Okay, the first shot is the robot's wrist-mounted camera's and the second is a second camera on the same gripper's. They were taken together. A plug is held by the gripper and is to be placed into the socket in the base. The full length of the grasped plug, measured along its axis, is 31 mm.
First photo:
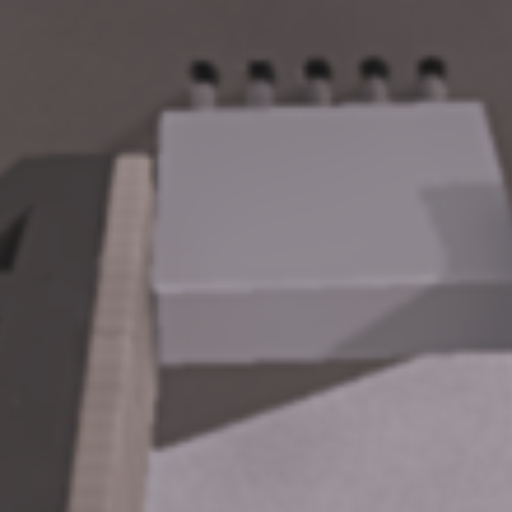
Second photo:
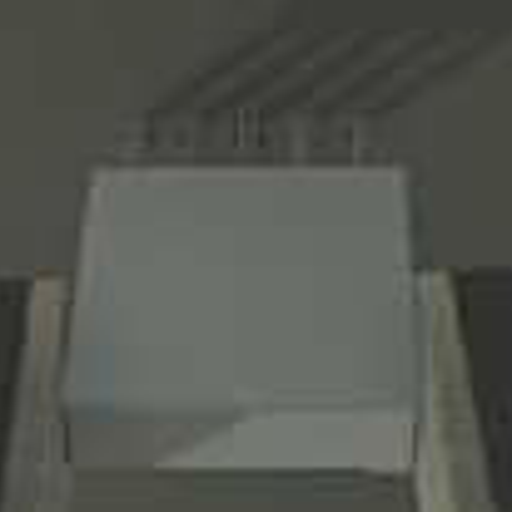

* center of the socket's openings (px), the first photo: [316, 74]
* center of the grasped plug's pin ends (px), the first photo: [317, 89]
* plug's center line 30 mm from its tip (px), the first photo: [340, 316]
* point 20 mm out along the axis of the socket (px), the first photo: [320, 240]
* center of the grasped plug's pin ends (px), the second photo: [250, 127]
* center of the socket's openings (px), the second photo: [251, 137]
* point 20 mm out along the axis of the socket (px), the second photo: [255, 300]
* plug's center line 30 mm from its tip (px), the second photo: [240, 432]
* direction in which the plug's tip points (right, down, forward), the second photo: [0.04, -0.62, 0.79]
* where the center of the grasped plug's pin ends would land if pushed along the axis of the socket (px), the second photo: [250, 124]
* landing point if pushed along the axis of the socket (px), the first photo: [317, 86]

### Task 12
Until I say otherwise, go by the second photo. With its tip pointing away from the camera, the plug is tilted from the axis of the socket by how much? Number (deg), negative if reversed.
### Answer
-5

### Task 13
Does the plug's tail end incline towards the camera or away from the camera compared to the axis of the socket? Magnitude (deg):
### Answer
away, 5°

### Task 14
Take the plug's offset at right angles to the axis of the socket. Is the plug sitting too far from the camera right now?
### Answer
No

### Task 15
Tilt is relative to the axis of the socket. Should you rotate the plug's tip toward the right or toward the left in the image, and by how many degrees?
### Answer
Toward the left, 2°

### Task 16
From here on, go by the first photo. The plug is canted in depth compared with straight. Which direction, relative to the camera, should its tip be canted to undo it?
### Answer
Toward the camera

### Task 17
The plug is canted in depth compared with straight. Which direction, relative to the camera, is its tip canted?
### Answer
Away from the camera
